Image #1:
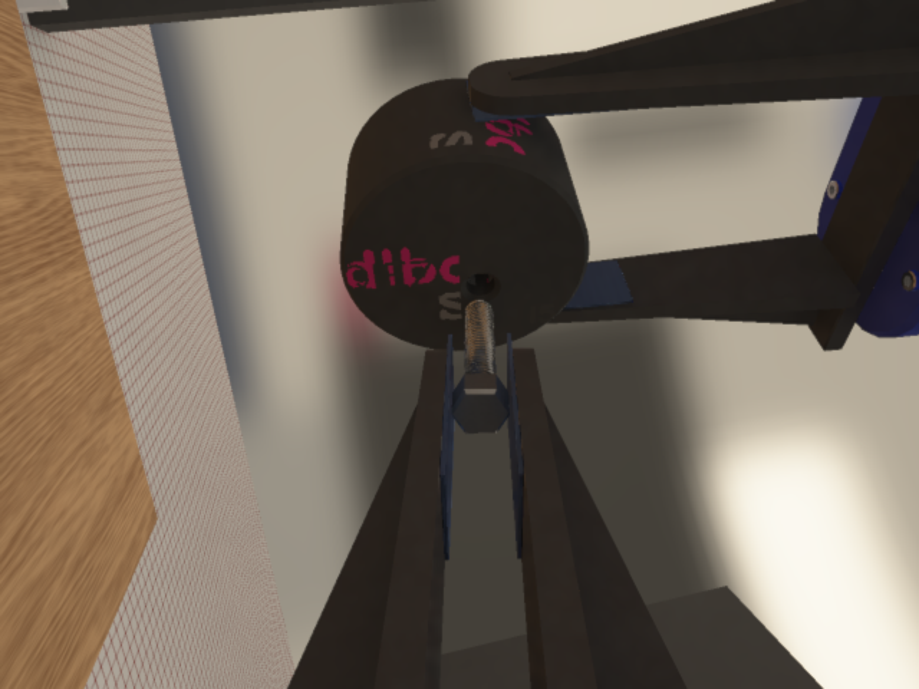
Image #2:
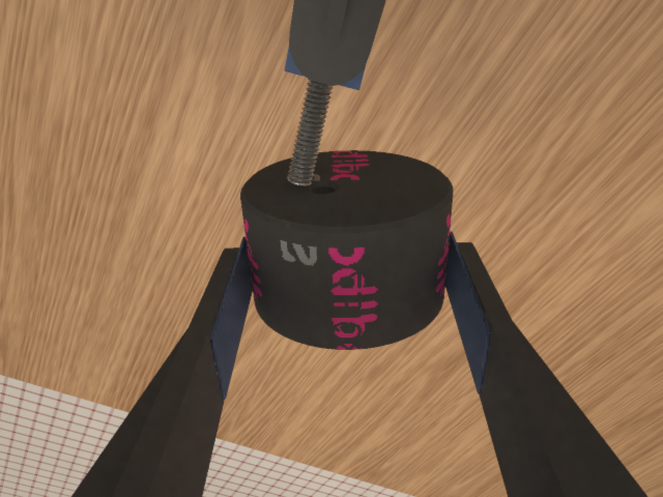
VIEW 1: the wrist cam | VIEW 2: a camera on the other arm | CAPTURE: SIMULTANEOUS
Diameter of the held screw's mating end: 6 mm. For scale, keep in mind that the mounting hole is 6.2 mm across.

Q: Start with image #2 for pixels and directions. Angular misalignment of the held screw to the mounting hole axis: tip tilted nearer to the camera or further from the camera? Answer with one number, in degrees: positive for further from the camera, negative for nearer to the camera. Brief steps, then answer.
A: If it were straight, the held screw would be seen about 69° from end-on
It's seen about 72° from end-on
Its back end leans 72 - 69 = 3° further from the camera, so its tip points nearer to the camera
So: -3
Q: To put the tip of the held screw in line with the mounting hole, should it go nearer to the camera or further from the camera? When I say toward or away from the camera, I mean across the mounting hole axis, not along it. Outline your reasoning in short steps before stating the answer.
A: Image #2: tip at [299, 181], mounting hole at [322, 187]
Image #1: tip at [479, 311], mounting hole at [481, 287]
Let g be the gap along the axis, d the offset away from image #2's camera, and s the offset to the right in image #2
s ≈ -5.5 mm
In image #2 it looks 1.5 mm out along the axis: 0.93 g + 0.37 d + 0.01 s = 1.5
In image #1 it looks -1.0 mm across the axis (right is positive): -1.0 d + 0.01 s = -1.0
Solving: g = 1.3 mm, d = 0.9 mm
So: nearer
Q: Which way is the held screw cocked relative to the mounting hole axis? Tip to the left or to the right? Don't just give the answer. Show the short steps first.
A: Tip at [299, 181]
20 mm back along its center line: [317, 96]
If it were straight, that would be at [292, 95]
The difference has a component of 24.7 px to the right
At about 4.58 px/mm, that's 24.7 / 4.58 = 5.4 mm
Its back end leans asin(5.4 / 20) = 16° that way, so its tip points to the left
So: left
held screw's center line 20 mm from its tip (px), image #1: [479, 360]
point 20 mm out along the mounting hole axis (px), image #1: [489, 357]
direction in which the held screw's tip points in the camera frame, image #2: [-0.24, 0.88, 0.42]
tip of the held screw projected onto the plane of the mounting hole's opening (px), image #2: [299, 186]
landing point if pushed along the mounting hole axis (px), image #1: [478, 307]
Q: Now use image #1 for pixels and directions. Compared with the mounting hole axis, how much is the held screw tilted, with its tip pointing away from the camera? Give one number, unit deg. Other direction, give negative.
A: 16
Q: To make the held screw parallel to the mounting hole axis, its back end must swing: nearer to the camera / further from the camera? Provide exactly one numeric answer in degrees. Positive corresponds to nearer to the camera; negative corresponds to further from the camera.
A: -16
